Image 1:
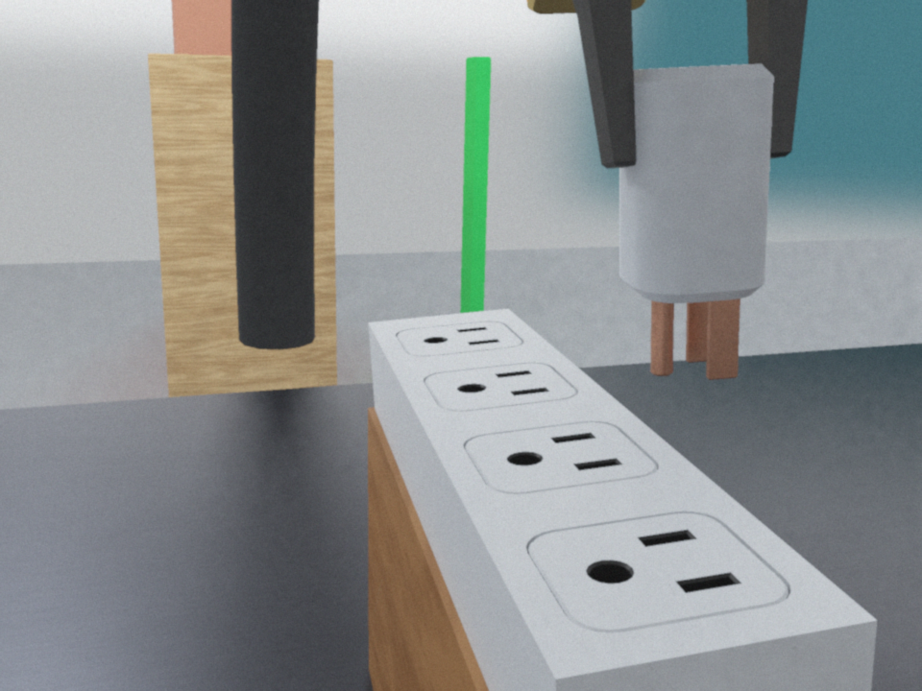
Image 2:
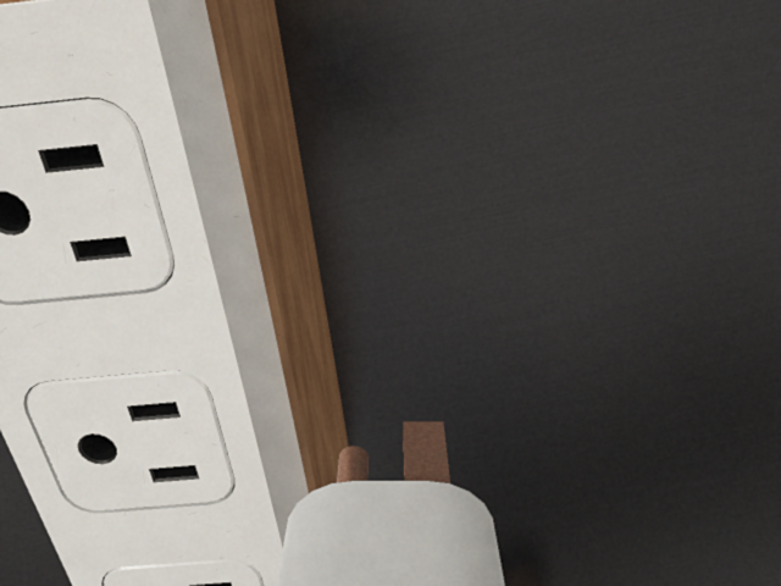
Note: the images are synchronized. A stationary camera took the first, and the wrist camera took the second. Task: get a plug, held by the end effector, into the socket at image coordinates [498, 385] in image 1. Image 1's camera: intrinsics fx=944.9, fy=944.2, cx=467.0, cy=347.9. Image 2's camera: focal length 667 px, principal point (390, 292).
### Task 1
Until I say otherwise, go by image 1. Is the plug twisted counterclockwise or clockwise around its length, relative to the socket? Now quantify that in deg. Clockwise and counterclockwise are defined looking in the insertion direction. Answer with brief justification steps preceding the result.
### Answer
Across its tip, its midline runs from (651, 374) to (724, 368)
Matched to the socket, that would run from (652, 375) to (722, 367)
So it's rolled about 6° clockwise
Answer: 6 degrees clockwise
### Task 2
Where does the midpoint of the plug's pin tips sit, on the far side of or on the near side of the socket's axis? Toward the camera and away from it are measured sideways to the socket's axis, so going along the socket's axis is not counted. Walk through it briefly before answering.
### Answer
Image 1: tip at (688, 371), socket at (498, 385)
Image 2: tip at (390, 455), socket at (133, 446)
Let g be the gap along the axis, d the offset away from image 1's camera, and s the offset to the right in image 1
s ≈ 40.5 mm
In image 1 it looks 1.4 mm out along the axis: 0.95 g + 0.31 d - 0.03 s = 1.4
In image 2 it looks -13.8 mm out along the axis: 0.7 g - 0.69 d - 0.2 s = -13.8
Solving: g = 0.0 mm, d = 8.3 mm
Answer: Far side
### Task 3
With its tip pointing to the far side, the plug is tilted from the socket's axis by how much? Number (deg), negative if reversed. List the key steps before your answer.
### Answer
If it were straight, the plug would be seen about 72° from end-on
It's seen about 72° from end-on
Its rear end leans 72 - 72 = 0°
Answer: 0
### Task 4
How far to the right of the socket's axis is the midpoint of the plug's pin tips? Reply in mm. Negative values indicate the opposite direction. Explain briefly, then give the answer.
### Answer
Tip at (688, 371), socket at (498, 385)
Gap along the axis ≈ 0.2 mm
Pushed straight in, it lands at (688, 372)
Its miss has a component of 189.5 px right
Scale that way ≈ 4.68 px/mm
Offset = 189.5 / 4.68 = 40.5 mm
Answer: 40.5
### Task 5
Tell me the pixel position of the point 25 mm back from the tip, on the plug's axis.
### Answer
(690, 258)
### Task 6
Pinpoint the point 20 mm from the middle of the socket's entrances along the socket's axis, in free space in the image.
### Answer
(495, 294)
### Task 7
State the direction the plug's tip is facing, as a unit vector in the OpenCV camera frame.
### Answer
[0.05, 0.96, 0.28]
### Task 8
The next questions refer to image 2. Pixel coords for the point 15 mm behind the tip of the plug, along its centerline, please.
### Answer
(390, 526)
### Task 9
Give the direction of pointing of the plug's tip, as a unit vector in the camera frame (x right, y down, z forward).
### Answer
[0.00, -0.45, 0.89]
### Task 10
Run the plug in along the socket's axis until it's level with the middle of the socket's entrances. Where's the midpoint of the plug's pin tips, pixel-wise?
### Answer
(390, 454)
